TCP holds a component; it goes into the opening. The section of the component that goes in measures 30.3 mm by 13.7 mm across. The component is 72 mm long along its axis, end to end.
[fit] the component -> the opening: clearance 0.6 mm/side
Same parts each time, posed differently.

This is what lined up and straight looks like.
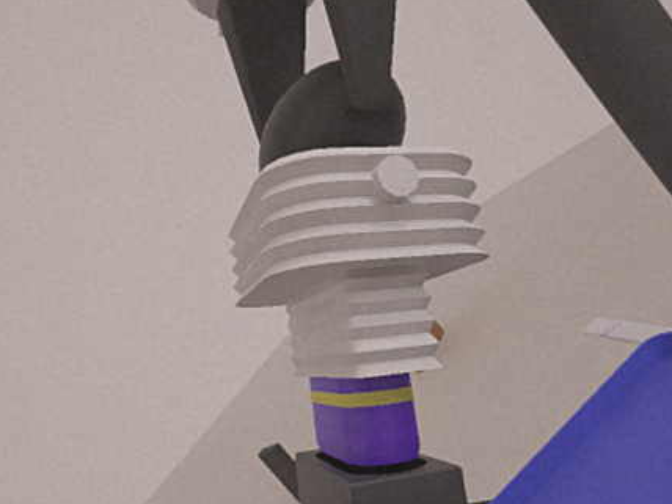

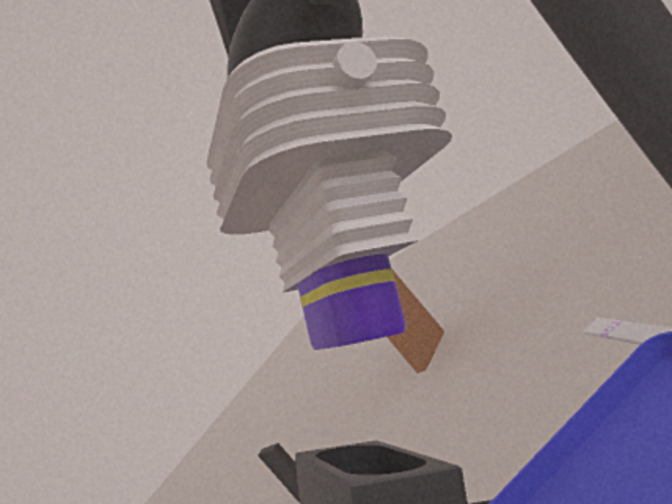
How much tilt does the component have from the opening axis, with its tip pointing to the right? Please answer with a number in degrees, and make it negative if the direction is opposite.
+6
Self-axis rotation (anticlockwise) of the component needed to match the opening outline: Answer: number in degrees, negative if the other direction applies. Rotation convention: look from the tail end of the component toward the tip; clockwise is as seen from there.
0
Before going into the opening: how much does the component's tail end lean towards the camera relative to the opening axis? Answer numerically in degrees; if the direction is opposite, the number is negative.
+2
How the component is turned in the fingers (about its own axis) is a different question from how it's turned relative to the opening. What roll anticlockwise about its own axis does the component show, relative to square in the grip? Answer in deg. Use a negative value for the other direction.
0
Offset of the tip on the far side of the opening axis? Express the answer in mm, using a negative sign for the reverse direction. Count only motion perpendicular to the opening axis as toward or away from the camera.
+2.2
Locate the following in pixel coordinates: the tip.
(356, 341)

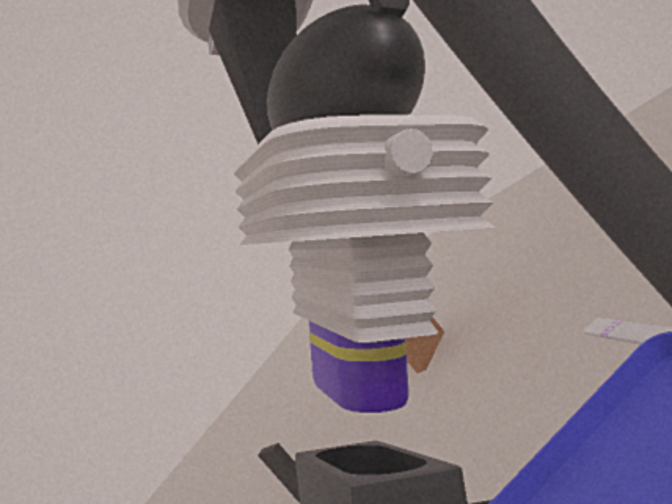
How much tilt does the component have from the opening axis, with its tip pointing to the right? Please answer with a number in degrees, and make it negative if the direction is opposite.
-4
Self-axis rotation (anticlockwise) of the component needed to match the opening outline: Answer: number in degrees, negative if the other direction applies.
+1
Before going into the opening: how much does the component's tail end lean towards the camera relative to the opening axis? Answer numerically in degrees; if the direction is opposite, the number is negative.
+12
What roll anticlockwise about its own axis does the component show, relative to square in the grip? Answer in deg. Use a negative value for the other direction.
-6
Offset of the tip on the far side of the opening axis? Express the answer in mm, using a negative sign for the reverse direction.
+6.7
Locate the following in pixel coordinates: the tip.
(357, 391)

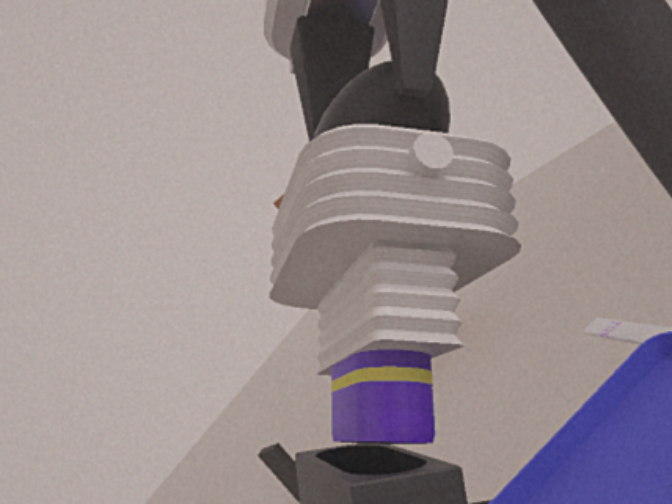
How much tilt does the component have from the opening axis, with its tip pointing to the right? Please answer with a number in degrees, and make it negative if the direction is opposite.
-7
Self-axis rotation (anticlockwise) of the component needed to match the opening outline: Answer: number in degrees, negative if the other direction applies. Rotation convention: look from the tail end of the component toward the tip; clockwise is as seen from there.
+3
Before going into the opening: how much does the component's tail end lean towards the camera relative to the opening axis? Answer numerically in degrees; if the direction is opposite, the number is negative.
-10
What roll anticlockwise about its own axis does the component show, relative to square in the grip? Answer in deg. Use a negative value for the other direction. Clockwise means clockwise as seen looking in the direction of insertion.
0
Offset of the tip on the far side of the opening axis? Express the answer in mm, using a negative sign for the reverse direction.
-2.8
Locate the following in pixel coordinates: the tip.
(379, 442)

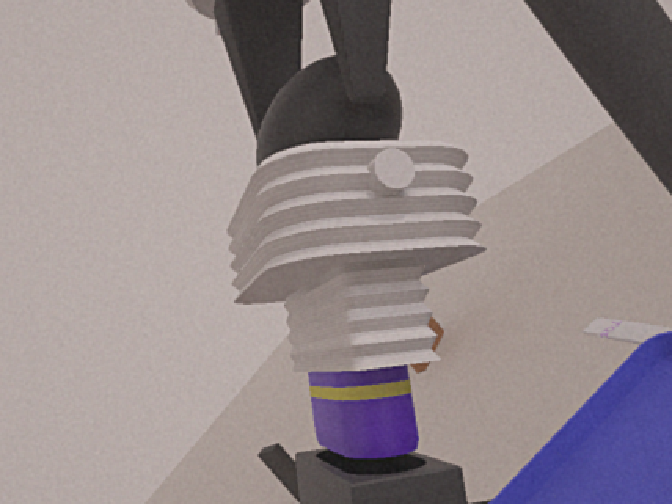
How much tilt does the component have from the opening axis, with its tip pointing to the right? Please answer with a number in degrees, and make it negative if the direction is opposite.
0
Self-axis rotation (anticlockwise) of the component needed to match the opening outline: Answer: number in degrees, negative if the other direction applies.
0
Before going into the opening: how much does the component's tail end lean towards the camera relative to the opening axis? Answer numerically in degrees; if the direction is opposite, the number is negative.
0
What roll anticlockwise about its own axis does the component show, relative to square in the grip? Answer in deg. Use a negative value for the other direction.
0
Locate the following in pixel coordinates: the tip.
(364, 445)

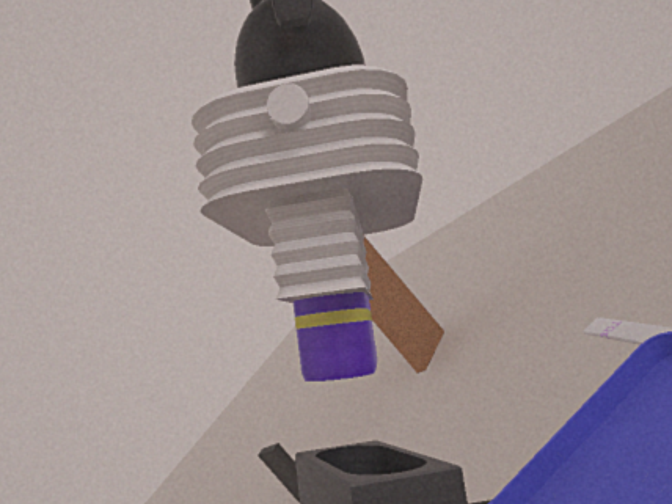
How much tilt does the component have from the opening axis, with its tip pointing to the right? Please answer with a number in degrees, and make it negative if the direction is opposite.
0
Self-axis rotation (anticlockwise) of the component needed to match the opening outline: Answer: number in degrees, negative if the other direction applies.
+24
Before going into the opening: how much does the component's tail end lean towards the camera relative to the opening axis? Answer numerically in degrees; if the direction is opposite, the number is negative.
+2
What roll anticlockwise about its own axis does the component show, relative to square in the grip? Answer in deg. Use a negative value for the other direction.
-8
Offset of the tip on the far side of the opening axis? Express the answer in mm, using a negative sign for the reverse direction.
+1.5
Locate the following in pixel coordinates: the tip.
(343, 373)

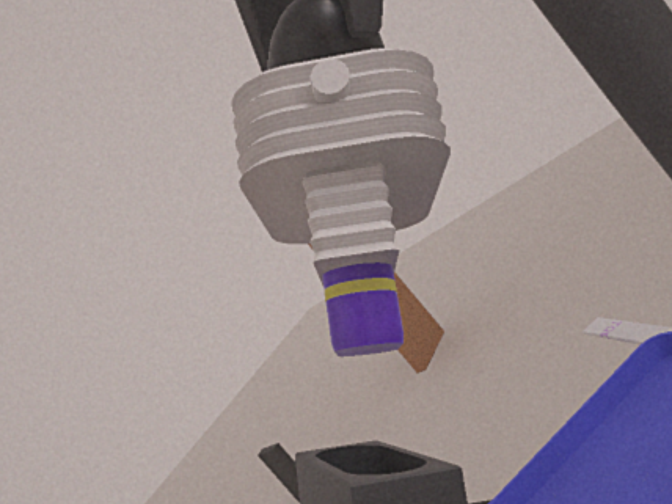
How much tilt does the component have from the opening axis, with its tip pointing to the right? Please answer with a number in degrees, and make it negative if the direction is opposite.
+1
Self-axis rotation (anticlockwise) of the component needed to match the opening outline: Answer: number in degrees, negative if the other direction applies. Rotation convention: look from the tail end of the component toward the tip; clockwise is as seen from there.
+21
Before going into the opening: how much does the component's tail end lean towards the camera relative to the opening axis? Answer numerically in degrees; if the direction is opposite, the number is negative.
-4
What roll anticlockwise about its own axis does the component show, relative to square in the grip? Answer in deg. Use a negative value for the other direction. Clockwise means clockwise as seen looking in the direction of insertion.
-21
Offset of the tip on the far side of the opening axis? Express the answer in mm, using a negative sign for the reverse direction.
+3.7
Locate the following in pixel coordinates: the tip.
(368, 350)

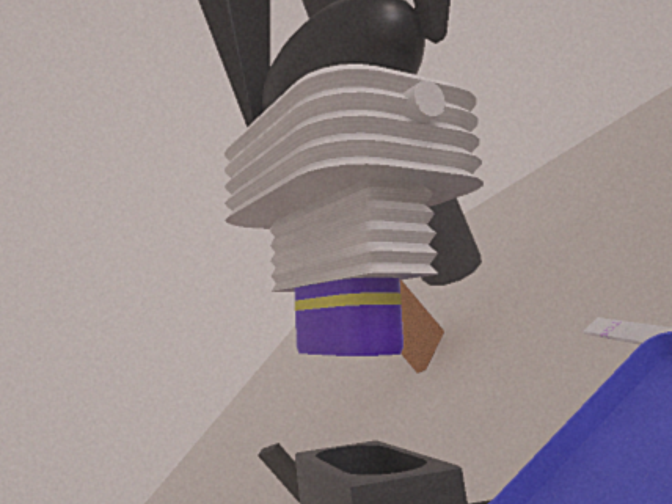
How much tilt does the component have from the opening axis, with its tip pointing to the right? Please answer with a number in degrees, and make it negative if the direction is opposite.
-5
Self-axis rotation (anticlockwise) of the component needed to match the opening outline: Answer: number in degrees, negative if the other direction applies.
-13
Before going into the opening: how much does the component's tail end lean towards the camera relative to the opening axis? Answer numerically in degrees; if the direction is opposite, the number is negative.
+2
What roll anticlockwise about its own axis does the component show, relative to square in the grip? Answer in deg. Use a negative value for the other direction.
-17
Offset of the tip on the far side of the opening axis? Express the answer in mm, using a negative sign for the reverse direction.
+8.0
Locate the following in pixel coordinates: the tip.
(346, 353)
